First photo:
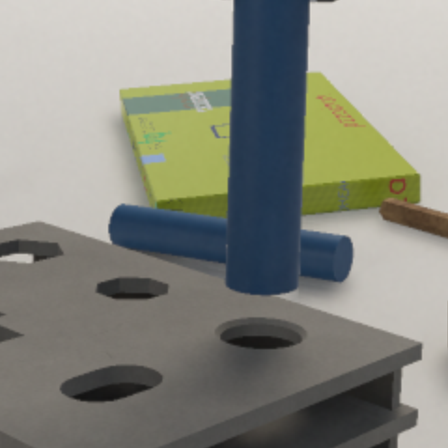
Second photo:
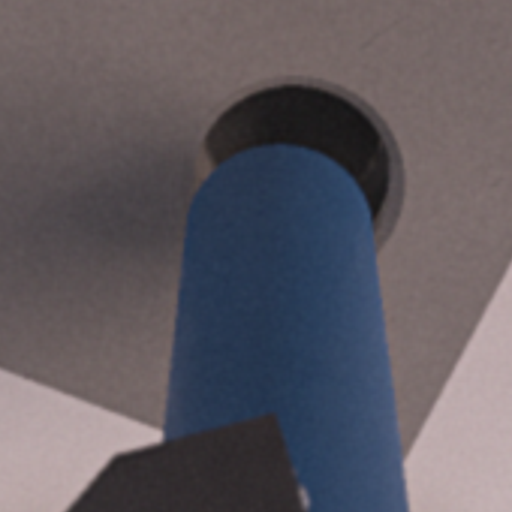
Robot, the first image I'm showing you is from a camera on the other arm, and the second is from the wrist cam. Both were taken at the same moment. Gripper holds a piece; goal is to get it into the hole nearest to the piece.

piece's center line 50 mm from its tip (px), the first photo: (269, 51)
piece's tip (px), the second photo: (278, 235)
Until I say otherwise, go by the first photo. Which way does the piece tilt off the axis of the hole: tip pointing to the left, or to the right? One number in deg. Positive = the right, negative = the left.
0
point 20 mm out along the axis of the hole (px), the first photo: (264, 244)
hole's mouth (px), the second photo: (292, 186)
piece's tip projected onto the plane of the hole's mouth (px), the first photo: (260, 334)
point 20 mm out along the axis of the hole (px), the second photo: (293, 272)
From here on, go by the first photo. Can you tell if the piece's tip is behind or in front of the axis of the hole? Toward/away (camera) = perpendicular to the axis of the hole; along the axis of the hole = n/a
in front
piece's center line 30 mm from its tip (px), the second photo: (280, 391)
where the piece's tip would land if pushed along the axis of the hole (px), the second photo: (279, 188)
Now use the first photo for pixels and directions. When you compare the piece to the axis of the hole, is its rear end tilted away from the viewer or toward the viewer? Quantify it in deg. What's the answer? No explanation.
away, 1°
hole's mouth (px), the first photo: (261, 332)
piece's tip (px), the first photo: (261, 284)
